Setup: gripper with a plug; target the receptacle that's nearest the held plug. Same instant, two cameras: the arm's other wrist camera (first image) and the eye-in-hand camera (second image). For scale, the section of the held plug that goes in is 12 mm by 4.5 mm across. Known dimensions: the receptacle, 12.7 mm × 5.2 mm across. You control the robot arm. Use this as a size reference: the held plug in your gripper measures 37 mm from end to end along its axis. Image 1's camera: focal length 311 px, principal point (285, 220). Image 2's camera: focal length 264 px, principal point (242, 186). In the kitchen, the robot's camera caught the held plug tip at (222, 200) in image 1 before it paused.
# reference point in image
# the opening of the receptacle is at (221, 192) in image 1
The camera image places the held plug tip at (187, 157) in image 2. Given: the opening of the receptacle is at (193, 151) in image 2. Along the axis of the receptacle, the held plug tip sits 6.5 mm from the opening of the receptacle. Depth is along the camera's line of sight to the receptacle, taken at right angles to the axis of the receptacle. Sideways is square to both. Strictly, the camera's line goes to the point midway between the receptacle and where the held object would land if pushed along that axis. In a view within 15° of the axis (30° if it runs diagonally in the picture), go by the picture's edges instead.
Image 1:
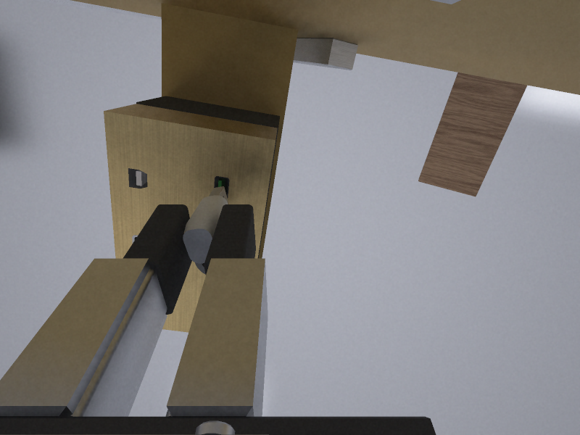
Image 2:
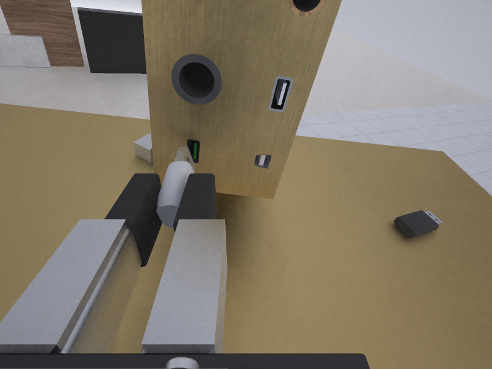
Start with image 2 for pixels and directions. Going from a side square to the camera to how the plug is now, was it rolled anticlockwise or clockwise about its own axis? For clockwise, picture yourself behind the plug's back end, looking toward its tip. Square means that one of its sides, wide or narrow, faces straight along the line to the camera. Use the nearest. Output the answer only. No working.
Anticlockwise
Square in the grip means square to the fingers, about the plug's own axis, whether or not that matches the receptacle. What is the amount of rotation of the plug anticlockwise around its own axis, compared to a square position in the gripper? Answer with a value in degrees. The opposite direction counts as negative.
10
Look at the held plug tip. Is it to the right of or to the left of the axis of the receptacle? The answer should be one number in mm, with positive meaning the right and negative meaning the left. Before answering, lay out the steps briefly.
Tip at (187, 157), receptacle at (193, 151)
Gap along the axis ≈ 6.5 mm
Pushed straight in, it lands at (189, 149)
Its miss has a component of 4.3 px to the left
Scale that way ≈ 2.09 px/mm
Offset = 4.3 / 2.09 = 2.1 mm
Final answer: -2.1
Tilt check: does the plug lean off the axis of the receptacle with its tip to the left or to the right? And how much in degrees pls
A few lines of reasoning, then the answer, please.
Tip at (187, 157)
30 mm back along its center line: (175, 202)
If it were straight, that would be at (175, 202)
The difference has a component of 0.0 px to the right
At about 2.67 px/mm, that's 0.0 / 2.67 = 0.0 mm
Its back end leans asin(0.0 / 30) = 0° that way
Final answer: 0°
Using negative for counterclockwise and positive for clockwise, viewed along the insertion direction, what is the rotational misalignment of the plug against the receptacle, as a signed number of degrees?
-19°
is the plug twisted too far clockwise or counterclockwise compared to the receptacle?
counterclockwise
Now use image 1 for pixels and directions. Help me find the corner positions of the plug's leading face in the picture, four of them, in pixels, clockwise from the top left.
(213, 187), (224, 185), (231, 212), (221, 214)
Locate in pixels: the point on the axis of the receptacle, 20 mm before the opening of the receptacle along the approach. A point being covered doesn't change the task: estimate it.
(210, 211)
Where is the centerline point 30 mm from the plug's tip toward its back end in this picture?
(205, 235)
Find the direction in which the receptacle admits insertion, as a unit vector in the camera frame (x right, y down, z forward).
[0.00, -0.43, 0.90]
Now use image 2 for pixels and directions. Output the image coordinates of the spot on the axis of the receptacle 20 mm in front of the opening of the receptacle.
(186, 177)
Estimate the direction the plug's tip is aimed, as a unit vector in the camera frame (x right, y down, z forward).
[0.00, -0.67, 0.74]
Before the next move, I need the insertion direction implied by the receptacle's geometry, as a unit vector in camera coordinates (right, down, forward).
[0.00, -0.67, 0.74]
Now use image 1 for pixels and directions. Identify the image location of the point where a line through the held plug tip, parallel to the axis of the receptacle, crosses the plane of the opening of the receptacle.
(225, 194)
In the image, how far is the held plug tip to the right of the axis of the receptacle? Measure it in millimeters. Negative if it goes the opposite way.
2.1
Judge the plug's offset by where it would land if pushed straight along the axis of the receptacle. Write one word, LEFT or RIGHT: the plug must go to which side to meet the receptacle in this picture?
LEFT
